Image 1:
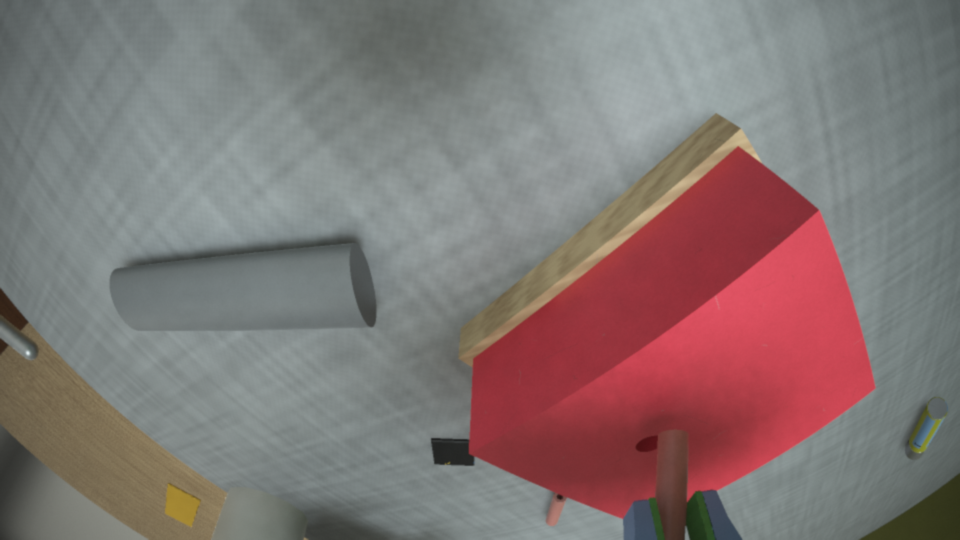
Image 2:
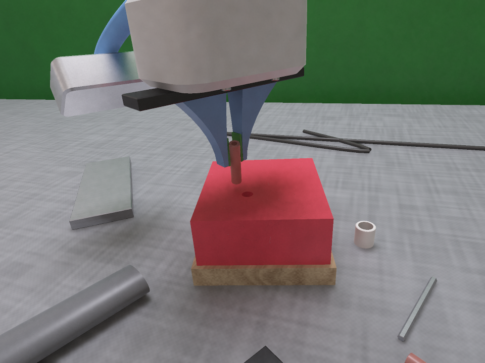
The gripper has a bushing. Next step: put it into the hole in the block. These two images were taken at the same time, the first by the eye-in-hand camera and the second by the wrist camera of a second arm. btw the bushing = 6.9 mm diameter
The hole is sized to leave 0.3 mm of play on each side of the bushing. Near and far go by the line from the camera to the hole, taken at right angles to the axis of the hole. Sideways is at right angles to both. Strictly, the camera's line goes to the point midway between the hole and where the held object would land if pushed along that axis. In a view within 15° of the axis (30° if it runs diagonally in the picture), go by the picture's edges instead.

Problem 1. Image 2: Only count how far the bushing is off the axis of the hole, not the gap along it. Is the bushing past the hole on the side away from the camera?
Yes
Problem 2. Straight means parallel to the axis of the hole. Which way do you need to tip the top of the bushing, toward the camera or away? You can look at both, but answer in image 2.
away
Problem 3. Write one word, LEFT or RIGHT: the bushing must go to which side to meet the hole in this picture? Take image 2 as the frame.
RIGHT
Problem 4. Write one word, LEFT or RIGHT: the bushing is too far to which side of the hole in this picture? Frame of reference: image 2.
LEFT
